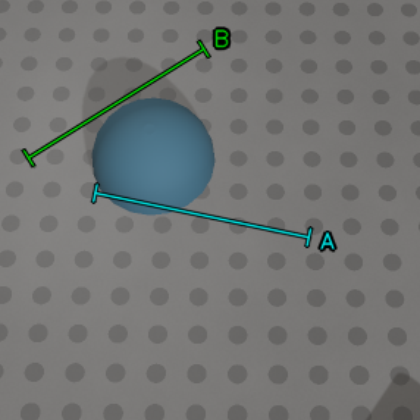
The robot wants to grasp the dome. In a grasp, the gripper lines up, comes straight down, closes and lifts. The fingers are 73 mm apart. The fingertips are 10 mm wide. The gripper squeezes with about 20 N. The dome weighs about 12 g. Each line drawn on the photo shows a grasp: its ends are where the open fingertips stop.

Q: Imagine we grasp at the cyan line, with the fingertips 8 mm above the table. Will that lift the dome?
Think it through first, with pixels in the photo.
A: Open fingertips: [95, 193] and [308, 237]
Way in: clear.
The fingers overlap it by 7 mm from their tips.
They only catch its edge, so the first finger pushes it aside.
Answer: No.
